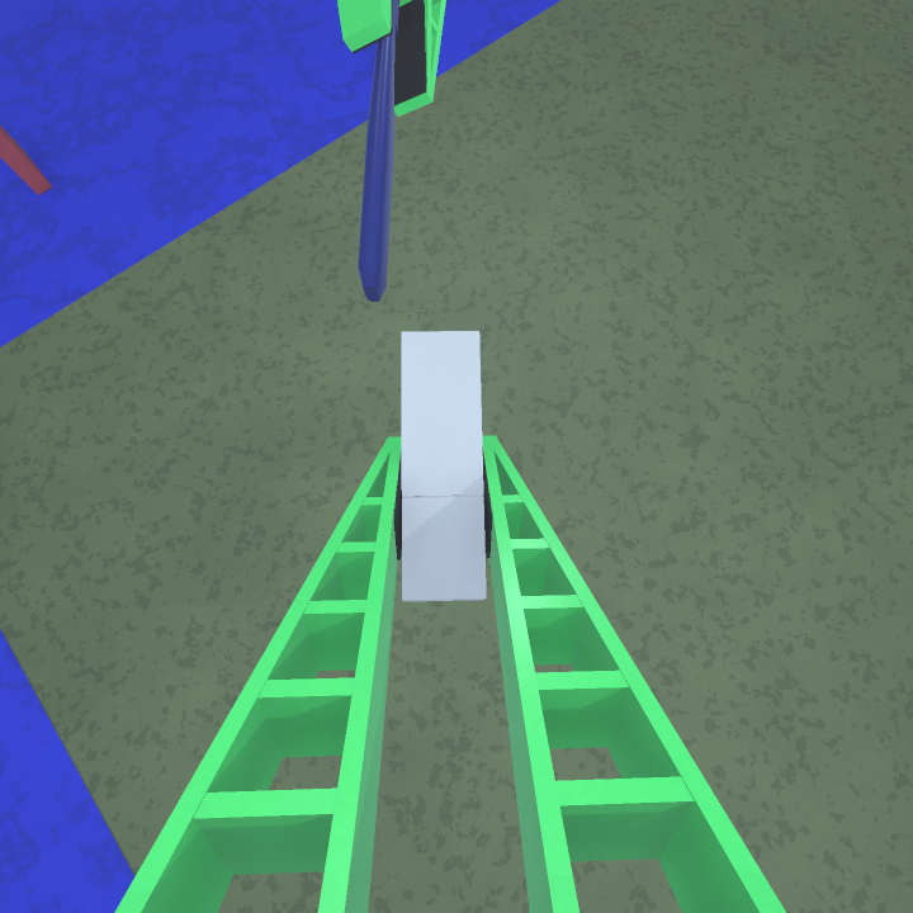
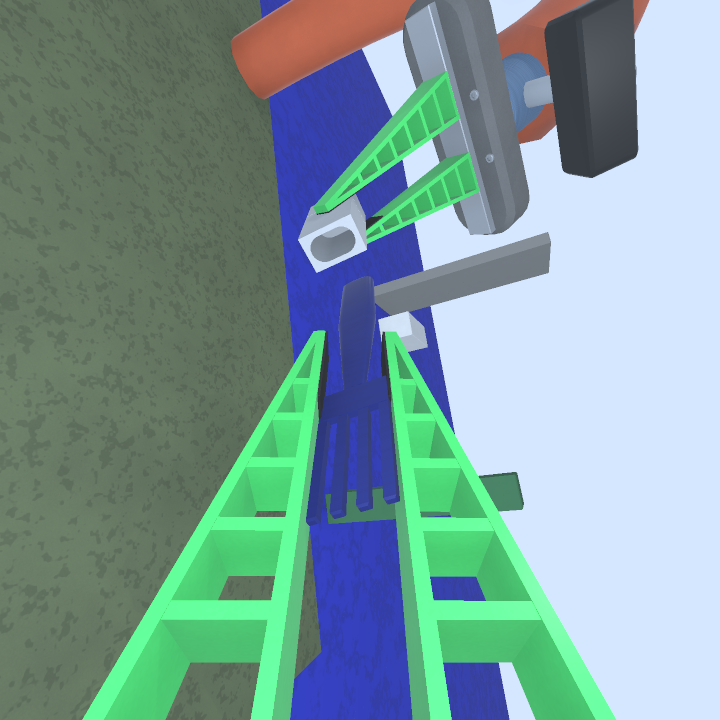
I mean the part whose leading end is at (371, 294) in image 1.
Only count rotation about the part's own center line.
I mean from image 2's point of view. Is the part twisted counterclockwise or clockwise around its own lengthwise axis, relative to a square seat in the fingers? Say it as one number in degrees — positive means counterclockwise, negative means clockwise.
24.4

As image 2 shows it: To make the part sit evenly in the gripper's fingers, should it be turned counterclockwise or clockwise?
Clockwise

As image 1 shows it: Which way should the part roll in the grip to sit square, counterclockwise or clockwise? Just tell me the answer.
Counterclockwise

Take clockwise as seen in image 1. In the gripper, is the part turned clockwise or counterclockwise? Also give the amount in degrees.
24.4° clockwise

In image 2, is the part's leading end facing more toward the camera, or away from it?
Away

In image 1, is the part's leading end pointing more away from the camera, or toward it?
Toward
